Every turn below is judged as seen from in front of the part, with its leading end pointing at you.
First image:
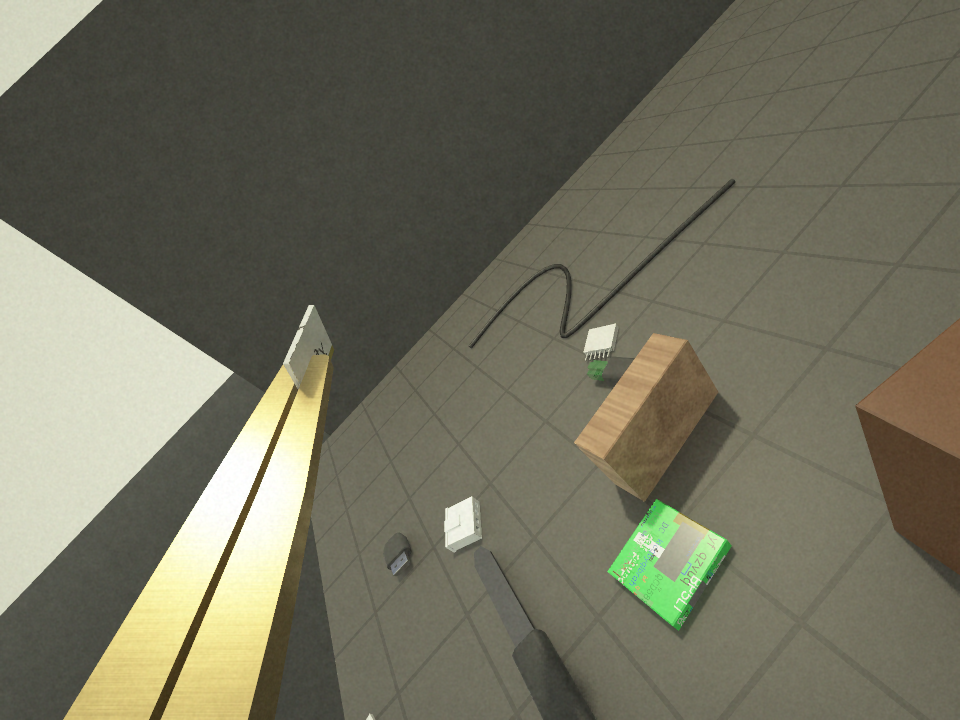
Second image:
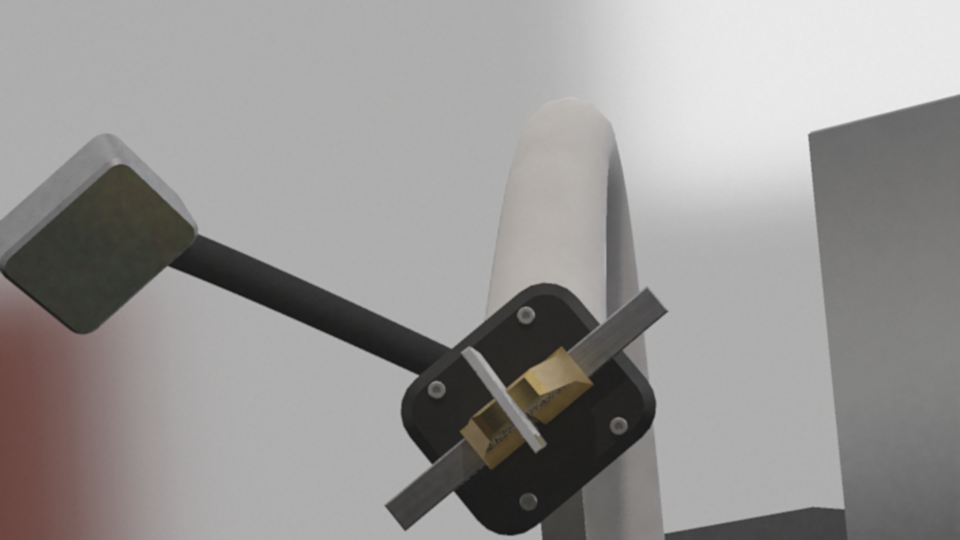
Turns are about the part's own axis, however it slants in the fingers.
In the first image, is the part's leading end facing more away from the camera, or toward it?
Away

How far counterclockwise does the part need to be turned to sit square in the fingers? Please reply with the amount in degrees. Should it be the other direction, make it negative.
3

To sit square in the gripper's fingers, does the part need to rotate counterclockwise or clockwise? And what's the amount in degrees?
Counterclockwise, 3°
